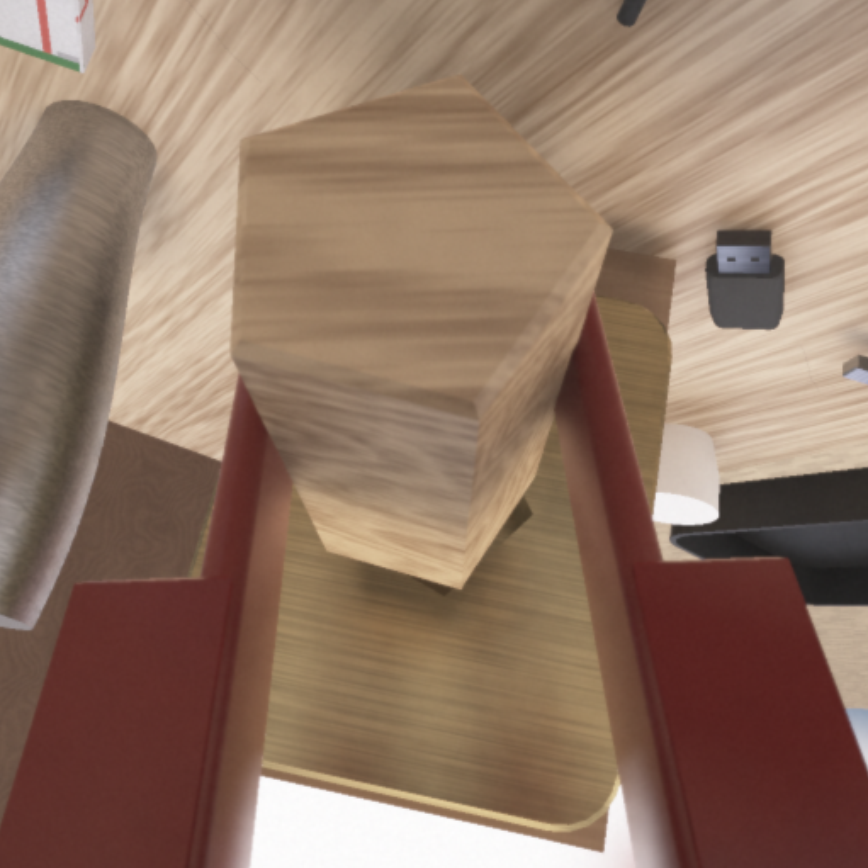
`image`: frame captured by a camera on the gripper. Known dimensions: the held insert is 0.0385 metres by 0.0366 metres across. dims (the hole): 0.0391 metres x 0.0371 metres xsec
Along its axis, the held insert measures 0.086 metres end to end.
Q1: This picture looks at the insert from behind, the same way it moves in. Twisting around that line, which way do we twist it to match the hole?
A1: Clockwise.
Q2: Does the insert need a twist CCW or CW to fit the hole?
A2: It needs a 13.5° twist CW.
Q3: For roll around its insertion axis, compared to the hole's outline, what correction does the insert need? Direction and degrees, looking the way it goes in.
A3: Clockwise 13.5°
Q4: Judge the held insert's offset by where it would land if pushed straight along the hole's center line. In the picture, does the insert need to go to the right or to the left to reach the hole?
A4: It needs to go to the right.
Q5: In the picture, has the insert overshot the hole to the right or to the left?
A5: It has overshot to the left.
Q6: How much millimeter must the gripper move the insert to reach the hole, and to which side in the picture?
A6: 2 mm to the right
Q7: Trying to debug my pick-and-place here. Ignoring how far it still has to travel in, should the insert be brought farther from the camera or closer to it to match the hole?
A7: Farther
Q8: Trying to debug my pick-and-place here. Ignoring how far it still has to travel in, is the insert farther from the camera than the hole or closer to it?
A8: Closer
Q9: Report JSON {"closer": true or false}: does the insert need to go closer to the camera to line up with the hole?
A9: {"closer": false}
